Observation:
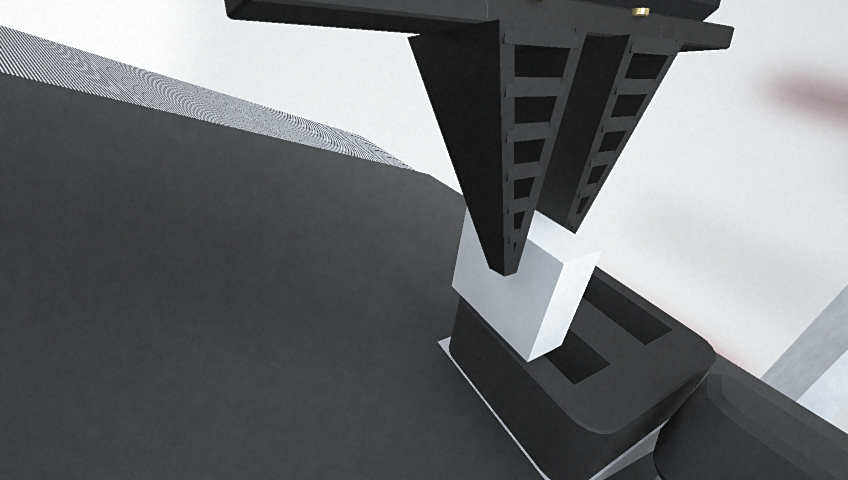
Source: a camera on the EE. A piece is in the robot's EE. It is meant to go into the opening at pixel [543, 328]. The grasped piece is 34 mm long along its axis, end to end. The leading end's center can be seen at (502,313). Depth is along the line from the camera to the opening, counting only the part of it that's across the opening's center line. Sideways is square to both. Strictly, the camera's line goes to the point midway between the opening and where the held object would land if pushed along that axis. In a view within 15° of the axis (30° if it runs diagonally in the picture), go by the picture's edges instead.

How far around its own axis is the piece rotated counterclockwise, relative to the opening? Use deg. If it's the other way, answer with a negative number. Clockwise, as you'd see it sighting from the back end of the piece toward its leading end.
1
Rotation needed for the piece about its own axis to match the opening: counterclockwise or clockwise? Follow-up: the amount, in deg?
clockwise, 1°
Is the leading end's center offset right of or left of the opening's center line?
left
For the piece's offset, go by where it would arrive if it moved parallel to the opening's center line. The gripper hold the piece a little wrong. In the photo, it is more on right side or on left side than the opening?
Left side
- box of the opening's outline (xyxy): [485, 286, 611, 385]
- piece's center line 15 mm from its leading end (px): (513,276)
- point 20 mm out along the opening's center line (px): (562,278)
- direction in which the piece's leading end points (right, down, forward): [-0.11, 0.84, 0.53]
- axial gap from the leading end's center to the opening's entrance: 1.9 mm
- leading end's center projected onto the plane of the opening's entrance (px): (501,317)
